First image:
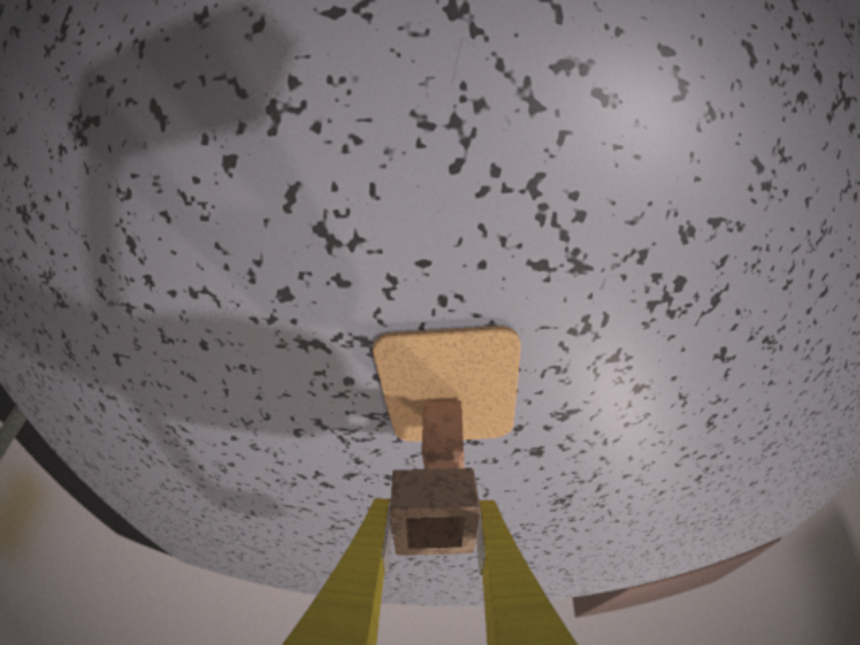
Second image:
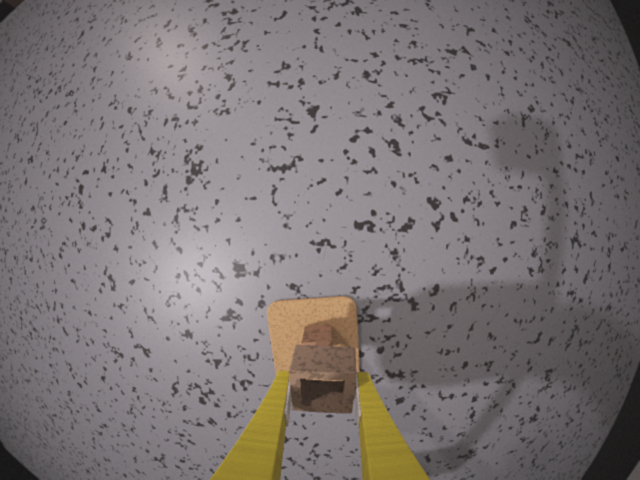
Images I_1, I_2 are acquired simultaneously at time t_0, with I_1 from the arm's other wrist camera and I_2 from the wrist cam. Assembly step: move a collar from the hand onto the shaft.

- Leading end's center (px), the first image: (433, 494)
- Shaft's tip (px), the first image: (443, 467)
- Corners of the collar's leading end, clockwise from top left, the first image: (392, 468), (474, 466), (469, 515), (396, 517)
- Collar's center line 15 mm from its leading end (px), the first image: (434, 527)
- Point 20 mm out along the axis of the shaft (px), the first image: (443, 514)
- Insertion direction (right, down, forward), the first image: [0.01, -0.61, 0.79]
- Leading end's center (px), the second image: (324, 367)
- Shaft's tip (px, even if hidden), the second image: (317, 356)
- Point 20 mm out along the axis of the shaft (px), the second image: (316, 376)
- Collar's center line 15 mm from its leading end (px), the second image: (322, 389)
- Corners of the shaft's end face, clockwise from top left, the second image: (305, 347), (327, 346), (329, 365), (307, 366)
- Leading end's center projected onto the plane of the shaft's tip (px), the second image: (324, 356)
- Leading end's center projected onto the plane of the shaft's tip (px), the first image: (433, 467)
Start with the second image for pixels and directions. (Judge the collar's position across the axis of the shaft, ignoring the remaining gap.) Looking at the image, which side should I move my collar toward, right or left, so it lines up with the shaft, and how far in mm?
Left, 3.8 mm
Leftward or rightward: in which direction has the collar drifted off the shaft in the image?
Rightward
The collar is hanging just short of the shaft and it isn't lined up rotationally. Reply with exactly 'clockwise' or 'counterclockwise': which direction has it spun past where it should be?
clockwise
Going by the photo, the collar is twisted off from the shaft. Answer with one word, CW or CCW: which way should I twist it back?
CCW
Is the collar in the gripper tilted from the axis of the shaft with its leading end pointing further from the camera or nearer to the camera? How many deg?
Nearer, 13.9 degrees
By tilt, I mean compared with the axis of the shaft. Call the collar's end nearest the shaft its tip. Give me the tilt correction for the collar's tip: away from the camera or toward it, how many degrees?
Away from the camera, 13.9°
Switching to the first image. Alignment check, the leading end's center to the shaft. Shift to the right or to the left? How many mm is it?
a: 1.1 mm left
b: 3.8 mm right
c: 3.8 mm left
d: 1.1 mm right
b
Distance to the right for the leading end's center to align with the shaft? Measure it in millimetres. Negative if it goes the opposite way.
3.8
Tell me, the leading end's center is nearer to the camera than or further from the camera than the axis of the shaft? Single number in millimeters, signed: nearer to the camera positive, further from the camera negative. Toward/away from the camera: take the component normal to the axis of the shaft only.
-0.1
